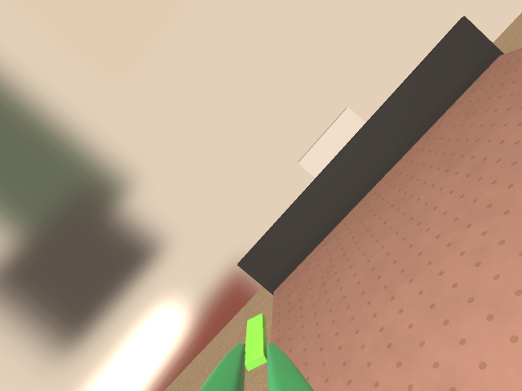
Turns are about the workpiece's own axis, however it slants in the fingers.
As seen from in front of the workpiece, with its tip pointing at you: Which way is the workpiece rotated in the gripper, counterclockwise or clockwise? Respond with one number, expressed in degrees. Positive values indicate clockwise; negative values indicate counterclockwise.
27
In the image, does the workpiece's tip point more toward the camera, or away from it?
Away
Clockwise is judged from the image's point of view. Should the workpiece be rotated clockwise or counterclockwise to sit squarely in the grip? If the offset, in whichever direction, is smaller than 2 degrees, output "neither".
Clockwise
